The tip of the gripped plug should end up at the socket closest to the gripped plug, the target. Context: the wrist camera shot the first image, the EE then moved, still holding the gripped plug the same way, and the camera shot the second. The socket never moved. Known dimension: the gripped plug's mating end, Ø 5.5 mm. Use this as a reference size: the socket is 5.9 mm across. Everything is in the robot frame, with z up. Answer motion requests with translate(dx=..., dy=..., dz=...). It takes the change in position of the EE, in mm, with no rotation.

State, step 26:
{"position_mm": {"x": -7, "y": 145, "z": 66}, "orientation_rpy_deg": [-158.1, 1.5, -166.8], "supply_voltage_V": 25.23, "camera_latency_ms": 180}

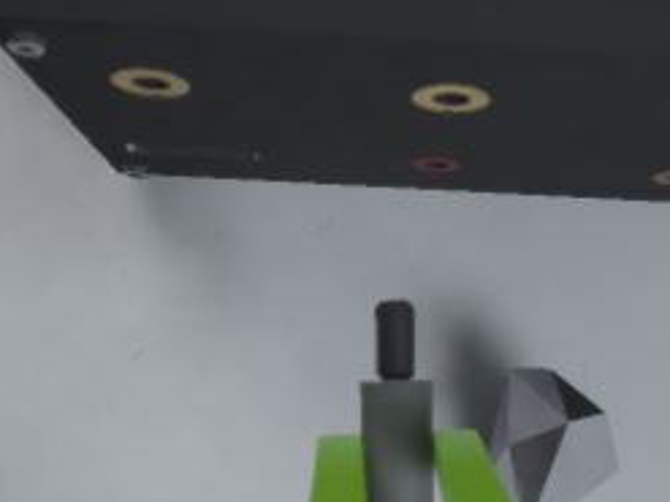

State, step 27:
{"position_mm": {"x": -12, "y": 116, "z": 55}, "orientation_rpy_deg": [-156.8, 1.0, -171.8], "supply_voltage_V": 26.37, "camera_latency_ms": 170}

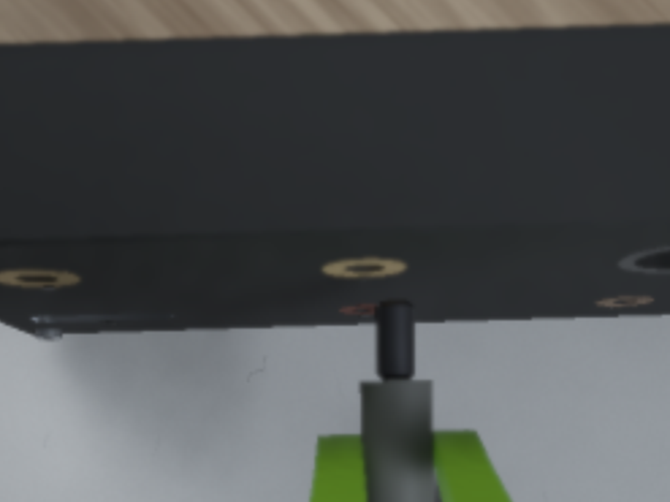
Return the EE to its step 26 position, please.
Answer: translate(dx=5, dy=29, dz=11)
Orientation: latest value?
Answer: [-156.8, 1.0, -171.8]
